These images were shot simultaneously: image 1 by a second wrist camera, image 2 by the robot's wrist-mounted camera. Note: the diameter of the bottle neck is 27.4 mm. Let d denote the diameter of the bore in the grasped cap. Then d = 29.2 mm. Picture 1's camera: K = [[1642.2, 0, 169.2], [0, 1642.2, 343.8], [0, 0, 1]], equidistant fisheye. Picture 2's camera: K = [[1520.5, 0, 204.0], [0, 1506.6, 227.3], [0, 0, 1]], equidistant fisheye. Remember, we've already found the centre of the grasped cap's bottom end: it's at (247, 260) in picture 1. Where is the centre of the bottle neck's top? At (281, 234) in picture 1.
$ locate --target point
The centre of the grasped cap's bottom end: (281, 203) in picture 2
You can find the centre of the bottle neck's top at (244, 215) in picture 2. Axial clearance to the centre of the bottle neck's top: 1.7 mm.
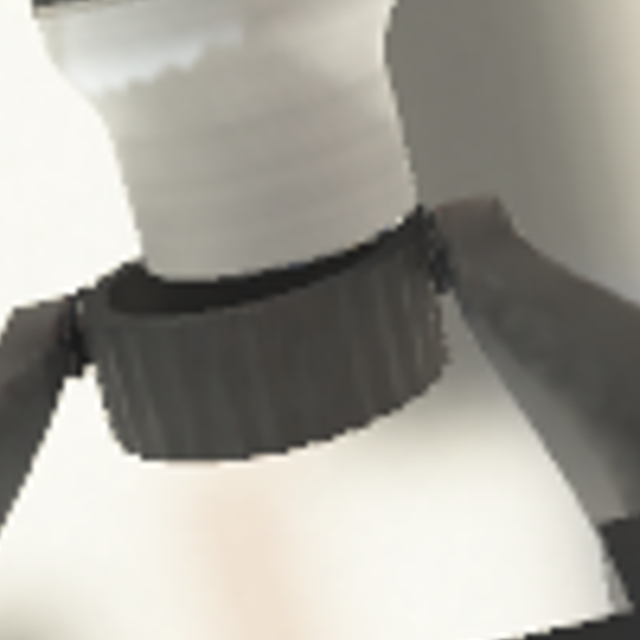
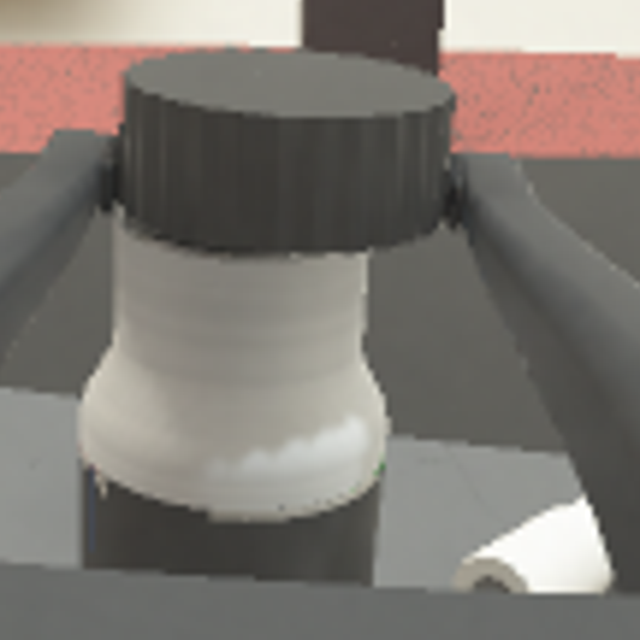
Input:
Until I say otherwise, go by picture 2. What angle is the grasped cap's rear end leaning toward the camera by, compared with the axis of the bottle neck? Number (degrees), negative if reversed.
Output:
-1

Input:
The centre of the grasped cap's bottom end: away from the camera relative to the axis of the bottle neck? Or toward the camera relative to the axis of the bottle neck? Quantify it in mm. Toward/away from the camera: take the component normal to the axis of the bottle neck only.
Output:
0.5 mm toward

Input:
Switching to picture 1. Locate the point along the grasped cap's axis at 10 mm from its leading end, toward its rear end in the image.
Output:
(271, 354)

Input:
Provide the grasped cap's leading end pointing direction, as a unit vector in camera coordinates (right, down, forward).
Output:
[-0.25, -0.92, -0.29]

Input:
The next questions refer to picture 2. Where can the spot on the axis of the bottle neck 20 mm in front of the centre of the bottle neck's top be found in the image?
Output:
(252, 33)

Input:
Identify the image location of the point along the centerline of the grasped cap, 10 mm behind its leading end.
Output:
(287, 113)

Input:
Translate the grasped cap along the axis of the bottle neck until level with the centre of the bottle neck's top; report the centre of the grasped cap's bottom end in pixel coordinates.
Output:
(280, 218)

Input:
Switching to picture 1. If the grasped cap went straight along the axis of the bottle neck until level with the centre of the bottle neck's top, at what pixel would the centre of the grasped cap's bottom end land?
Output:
(242, 244)

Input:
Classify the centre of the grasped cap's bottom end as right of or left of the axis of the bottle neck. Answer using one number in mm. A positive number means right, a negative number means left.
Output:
-4.0

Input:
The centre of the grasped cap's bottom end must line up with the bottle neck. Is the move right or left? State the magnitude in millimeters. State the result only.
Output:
4.0 mm right

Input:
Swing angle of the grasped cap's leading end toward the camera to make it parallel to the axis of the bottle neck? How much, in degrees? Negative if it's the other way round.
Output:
-1
